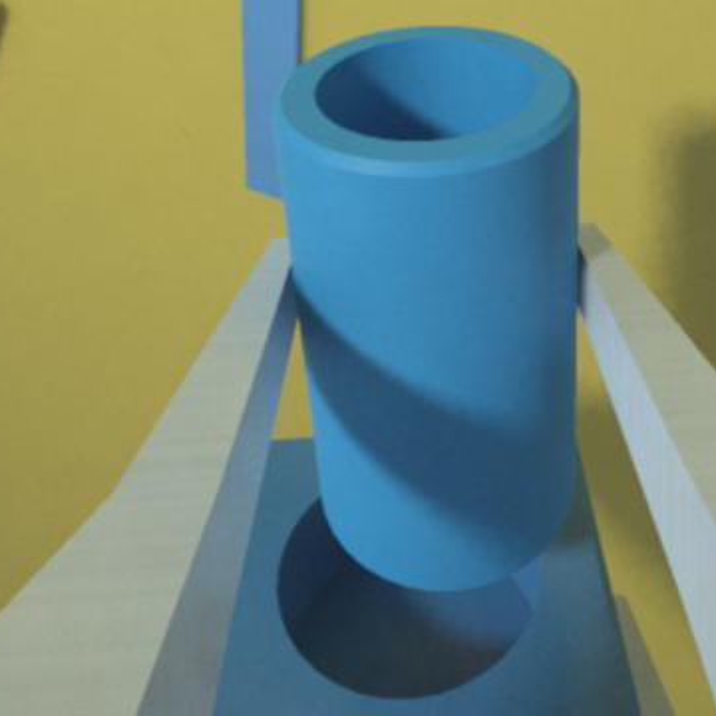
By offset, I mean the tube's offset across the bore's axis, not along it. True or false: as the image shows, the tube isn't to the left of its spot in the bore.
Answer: True

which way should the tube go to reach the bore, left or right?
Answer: left

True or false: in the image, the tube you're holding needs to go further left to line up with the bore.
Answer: True

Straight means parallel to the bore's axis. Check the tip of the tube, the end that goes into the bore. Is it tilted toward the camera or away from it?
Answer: Away from it

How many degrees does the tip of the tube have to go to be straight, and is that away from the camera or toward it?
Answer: 4.0°, toward the camera
